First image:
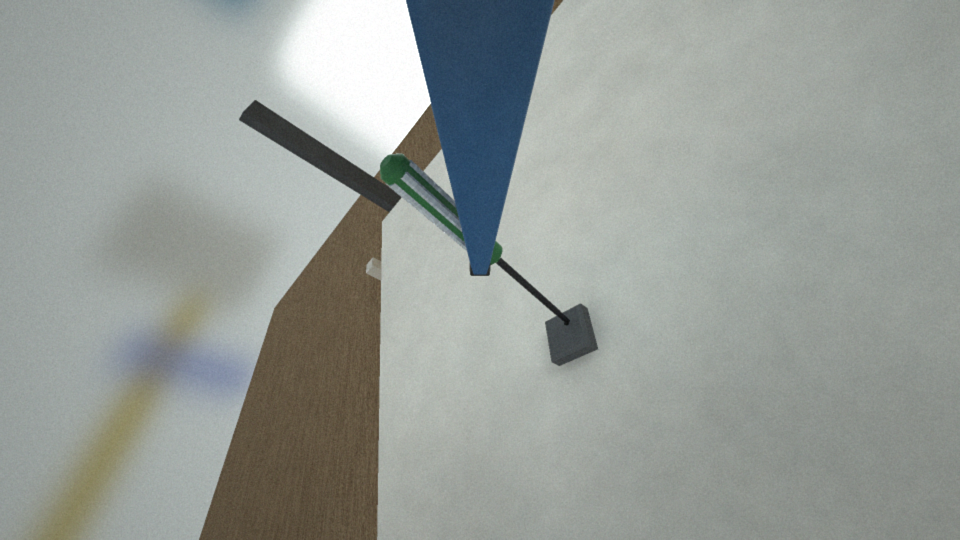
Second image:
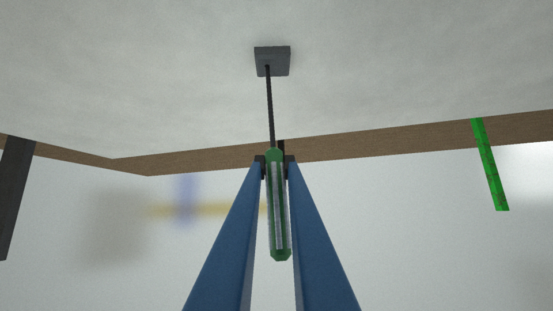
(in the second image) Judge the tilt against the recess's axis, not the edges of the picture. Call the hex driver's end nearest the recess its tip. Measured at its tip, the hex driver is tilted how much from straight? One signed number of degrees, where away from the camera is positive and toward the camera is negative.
+9°
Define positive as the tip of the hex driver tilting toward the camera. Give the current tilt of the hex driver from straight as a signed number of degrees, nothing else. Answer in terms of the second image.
-9
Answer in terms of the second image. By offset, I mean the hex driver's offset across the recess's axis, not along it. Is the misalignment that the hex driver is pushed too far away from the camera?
No
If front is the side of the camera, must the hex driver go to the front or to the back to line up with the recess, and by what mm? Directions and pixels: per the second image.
To the back, 1 mm.
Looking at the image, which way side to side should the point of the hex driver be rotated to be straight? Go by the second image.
Right
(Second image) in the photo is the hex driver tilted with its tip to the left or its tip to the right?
left
